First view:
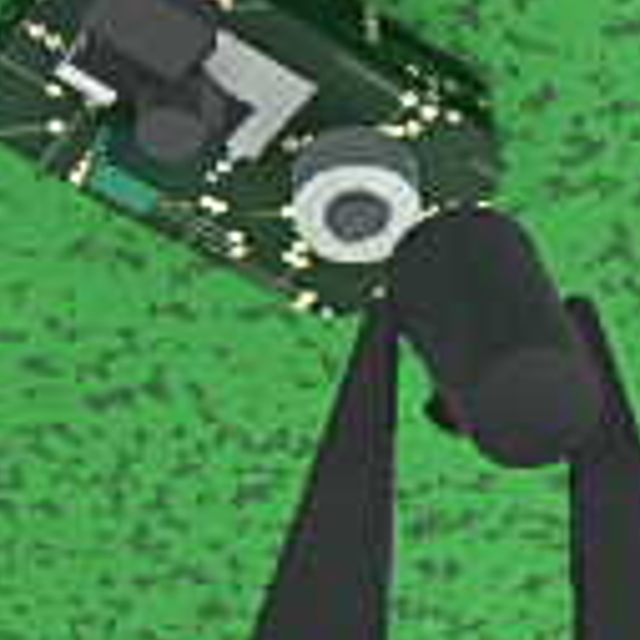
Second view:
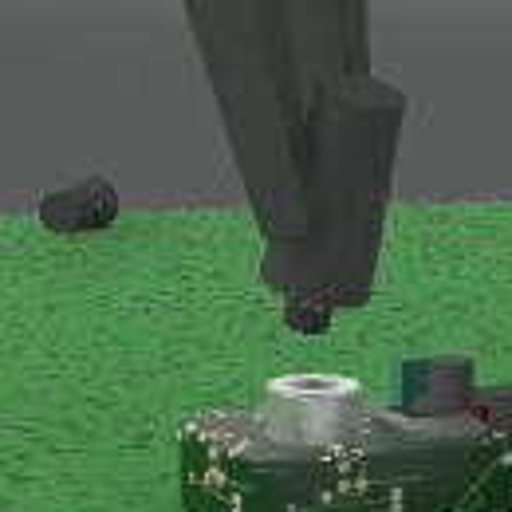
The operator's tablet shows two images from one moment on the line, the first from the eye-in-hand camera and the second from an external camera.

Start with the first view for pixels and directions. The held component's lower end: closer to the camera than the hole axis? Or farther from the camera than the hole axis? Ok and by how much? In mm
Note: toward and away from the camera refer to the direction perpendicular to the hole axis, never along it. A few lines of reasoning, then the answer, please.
The first view: tip at (448, 253), hole at (356, 218)
The second view: tip at (305, 324), hole at (313, 383)
Let g be the gap along the axis, d the offset away from the first view's camera, and s the offset to the right in the first view
s ≈ 7.8 mm
In the first view it looks 3.5 mm out along the axis: 0.64 g + 0.76 d - 0.03 s = 3.5
In the second view it looks 6.8 mm out along the axis: 0.98 g + 0.08 d - 0.18 s = 6.8
Solving: g = 8.6 mm, d = -2.3 mm
=> 2.3 mm closer
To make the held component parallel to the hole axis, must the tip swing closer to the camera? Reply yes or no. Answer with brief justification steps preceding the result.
Tip at (448, 253)
20 mm back along its center line: (504, 355)
If it were straight, that would be at (471, 423)
The difference has a component of 53.6 px closer to the camera
At about 8.88 px/mm, that's 53.6 / 8.88 = 6.0 mm
Its rear end leans asin(6.0 / 20) = 17° that way, so its tip points farther from the camera
=> Yes
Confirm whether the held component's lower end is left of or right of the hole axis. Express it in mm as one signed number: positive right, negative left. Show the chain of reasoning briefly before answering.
Tip at (448, 253), hole at (356, 218)
Gap along the axis ≈ 8.6 mm
Pushed straight in, it lands at (440, 191)
Its miss has a component of 85.7 px right
Scale that way ≈ 11.03 px/mm
Offset = 85.7 / 11.03 = 7.8 mm
=> 7.8
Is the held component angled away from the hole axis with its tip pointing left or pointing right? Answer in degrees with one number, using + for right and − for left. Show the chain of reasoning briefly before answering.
Tip at (448, 253)
20 mm back along its center line: (504, 355)
If it were straight, that would be at (471, 423)
The difference has a component of 37.8 px right
At about 13.42 px/mm, that's 37.8 / 13.42 = 2.8 mm
Its rear end leans asin(2.8 / 20) = 8° that way, so its tip points left
=> -8
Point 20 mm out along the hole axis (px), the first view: (366, 373)
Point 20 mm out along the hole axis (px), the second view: (314, 217)
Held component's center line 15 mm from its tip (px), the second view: (334, 205)
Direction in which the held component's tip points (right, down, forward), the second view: [-0.25, 0.82, 0.52]
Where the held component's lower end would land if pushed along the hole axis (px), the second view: (305, 397)
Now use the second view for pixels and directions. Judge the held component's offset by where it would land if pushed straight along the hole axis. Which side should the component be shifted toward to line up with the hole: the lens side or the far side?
the far side
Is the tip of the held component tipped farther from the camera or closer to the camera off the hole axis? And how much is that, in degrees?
15° farther
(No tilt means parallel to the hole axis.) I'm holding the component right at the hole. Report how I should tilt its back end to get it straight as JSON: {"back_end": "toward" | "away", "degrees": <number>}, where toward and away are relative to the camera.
{"back_end": "away", "degrees": 15}
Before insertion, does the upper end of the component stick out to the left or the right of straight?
right
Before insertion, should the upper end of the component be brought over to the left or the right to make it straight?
left
